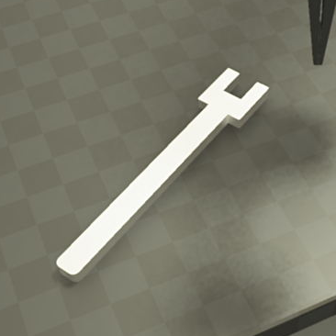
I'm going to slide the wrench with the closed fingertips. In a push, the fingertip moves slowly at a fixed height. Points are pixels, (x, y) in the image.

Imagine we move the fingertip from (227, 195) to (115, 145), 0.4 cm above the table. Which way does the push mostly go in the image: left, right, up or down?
left

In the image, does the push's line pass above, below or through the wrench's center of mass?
Below it

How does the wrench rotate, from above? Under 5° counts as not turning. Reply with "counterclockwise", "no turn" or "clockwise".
clockwise
